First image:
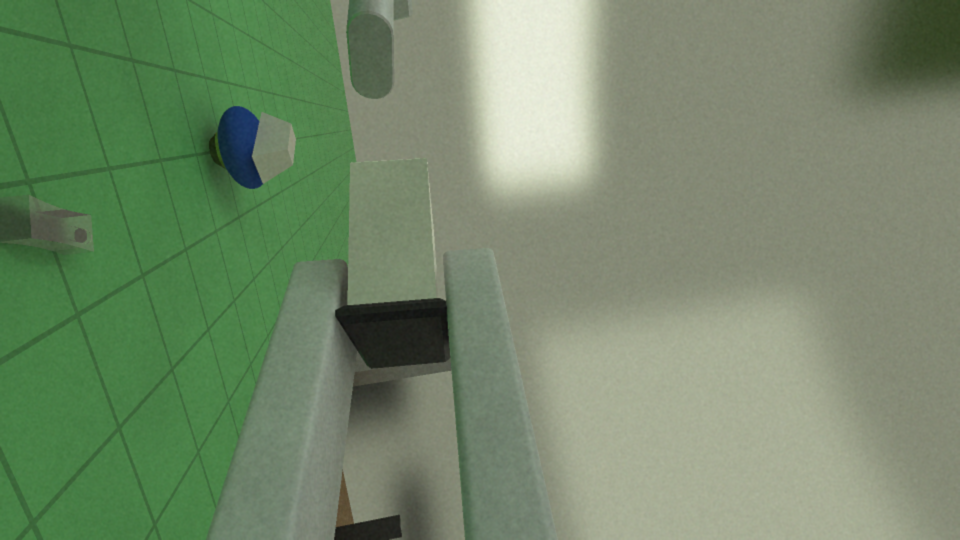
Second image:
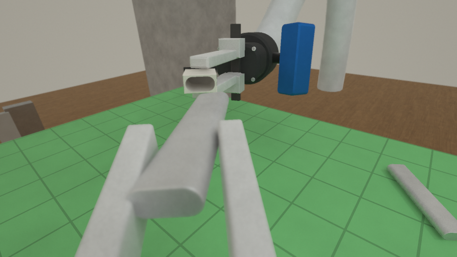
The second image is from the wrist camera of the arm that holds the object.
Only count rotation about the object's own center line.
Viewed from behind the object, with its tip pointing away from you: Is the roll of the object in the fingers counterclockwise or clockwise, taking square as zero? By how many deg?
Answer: 6.4° counterclockwise
